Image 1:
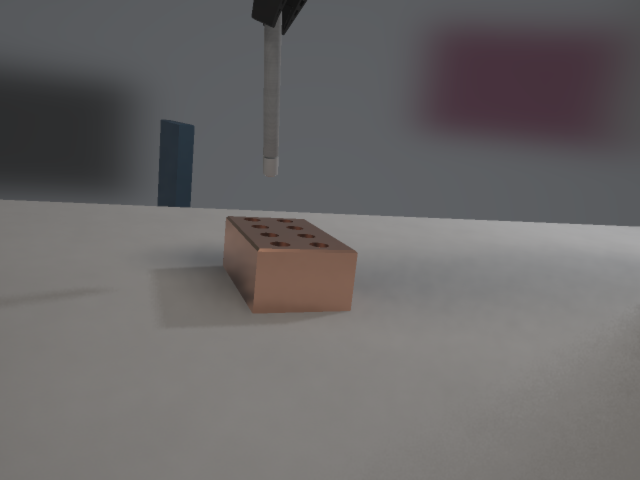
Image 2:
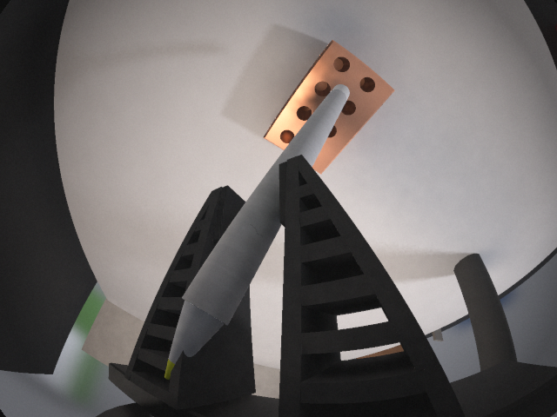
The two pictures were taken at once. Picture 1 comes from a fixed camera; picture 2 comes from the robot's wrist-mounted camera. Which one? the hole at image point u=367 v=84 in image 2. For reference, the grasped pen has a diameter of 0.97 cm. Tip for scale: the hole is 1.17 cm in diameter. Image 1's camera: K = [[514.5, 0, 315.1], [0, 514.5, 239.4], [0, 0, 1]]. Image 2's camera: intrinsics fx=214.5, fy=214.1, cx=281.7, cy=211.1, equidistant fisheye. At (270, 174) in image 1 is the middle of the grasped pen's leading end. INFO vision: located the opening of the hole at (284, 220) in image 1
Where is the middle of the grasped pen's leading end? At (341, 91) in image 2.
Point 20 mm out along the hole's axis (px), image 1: (287, 192)
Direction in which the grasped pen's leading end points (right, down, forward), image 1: [-0.06, 0.85, 0.52]
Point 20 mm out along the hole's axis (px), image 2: (374, 88)
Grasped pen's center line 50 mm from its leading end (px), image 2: (319, 125)
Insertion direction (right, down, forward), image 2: [0.12, -0.63, 0.76]
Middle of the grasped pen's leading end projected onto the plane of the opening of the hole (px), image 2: (335, 85)
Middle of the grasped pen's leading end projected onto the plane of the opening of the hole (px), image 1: (266, 224)
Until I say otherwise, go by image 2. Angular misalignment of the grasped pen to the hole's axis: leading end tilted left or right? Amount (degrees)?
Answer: Right, 16.2°
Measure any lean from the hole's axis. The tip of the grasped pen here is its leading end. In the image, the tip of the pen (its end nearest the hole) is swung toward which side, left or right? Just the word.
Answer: right
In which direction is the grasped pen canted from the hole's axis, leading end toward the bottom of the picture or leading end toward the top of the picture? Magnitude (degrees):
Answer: Up, 9.9°
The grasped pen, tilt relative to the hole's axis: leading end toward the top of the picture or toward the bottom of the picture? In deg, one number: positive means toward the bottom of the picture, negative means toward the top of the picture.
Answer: -9.9
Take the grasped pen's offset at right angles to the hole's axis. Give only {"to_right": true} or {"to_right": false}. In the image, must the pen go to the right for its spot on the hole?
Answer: {"to_right": true}
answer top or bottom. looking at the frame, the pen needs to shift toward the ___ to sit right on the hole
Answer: top
